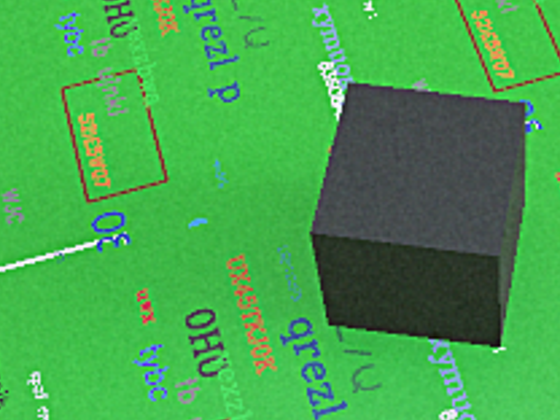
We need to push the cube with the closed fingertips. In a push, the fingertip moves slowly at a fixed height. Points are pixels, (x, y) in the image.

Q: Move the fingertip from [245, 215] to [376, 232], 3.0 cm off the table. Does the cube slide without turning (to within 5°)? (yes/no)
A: no
